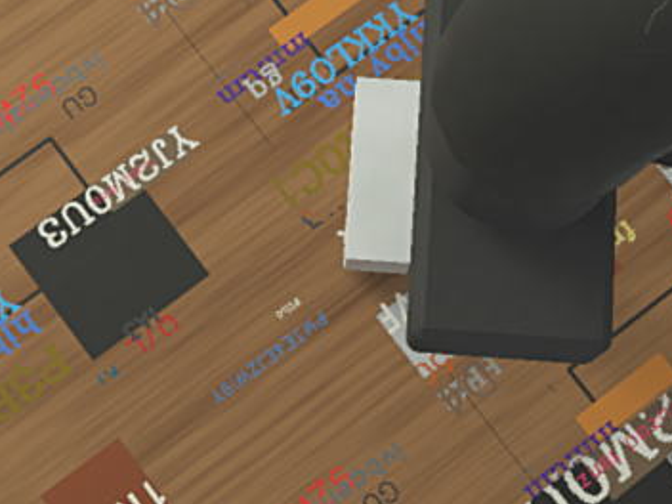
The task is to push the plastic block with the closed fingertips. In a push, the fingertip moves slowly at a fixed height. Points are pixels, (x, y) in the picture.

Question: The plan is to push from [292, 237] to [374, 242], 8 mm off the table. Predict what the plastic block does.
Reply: It slides, and turns counterclockwise by about 20° (seen from above).

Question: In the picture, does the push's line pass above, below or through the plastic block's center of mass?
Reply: Below it

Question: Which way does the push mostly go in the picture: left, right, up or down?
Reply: right
